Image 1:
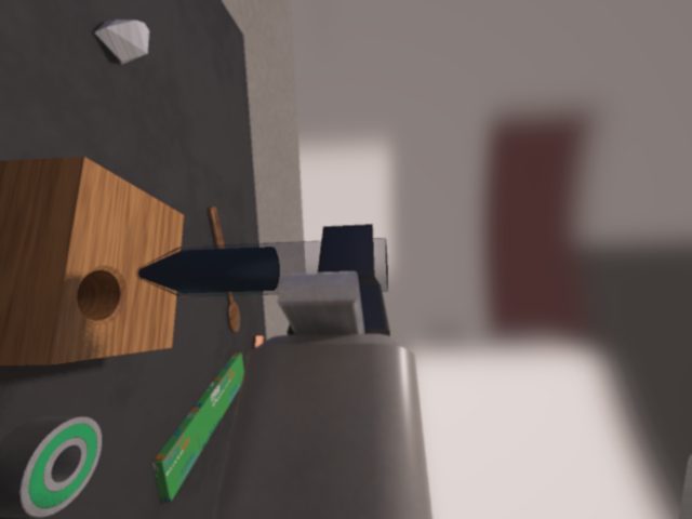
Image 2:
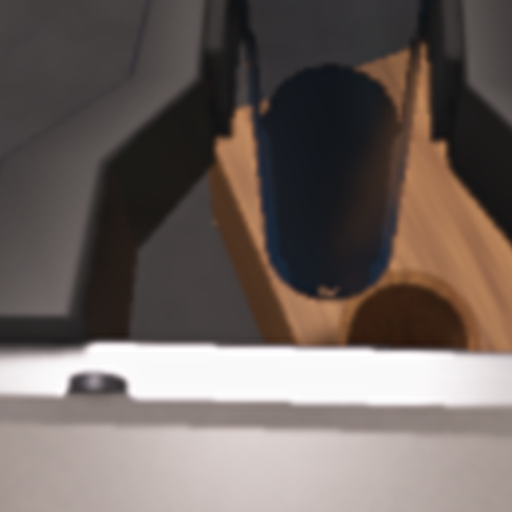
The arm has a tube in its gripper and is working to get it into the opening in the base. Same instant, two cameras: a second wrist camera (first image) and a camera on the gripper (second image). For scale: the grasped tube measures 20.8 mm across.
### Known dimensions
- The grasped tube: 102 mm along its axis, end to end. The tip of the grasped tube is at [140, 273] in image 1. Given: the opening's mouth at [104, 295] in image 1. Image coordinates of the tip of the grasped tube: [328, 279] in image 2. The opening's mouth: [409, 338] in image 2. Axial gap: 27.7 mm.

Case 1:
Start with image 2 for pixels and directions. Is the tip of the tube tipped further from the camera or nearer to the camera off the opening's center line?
further

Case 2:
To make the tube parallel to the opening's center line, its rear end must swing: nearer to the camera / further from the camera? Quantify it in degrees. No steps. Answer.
further, 2°
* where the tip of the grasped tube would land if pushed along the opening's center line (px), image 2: [322, 334]
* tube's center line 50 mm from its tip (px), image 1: [256, 269]

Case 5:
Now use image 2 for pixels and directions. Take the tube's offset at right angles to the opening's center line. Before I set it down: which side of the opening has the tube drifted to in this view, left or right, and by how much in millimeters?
Left, 16 millimeters

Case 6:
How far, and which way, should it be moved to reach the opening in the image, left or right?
16 mm right

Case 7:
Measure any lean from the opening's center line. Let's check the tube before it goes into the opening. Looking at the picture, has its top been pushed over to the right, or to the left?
Left

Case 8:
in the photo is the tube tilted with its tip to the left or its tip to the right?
right
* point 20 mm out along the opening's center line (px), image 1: [146, 293]
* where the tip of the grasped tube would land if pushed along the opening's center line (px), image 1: [77, 275]
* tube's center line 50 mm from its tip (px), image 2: [331, 145]
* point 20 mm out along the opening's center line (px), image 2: [421, 300]
